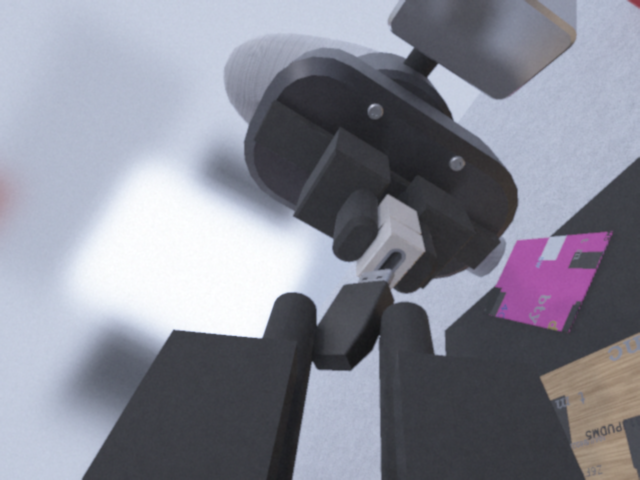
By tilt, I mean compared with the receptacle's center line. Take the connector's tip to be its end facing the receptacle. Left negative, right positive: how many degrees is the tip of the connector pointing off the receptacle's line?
18°
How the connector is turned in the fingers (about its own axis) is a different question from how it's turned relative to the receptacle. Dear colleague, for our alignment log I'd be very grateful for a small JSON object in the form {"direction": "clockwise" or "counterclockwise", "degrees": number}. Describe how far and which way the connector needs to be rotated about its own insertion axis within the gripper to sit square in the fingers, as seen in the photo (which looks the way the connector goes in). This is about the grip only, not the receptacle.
{"direction": "clockwise", "degrees": 25}
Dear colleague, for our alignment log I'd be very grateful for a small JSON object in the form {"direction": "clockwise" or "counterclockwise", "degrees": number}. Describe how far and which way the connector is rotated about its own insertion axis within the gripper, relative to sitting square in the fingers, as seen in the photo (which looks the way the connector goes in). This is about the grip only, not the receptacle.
{"direction": "counterclockwise", "degrees": 25}
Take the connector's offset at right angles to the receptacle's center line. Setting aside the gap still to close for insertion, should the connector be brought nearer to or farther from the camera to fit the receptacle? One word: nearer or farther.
farther
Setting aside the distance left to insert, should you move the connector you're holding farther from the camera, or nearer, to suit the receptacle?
Farther
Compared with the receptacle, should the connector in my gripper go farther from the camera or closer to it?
It should go farther from the camera.
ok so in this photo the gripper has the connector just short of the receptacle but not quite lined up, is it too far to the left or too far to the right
too far to the left
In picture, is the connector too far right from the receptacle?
No
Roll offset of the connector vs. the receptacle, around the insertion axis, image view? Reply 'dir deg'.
cw 36
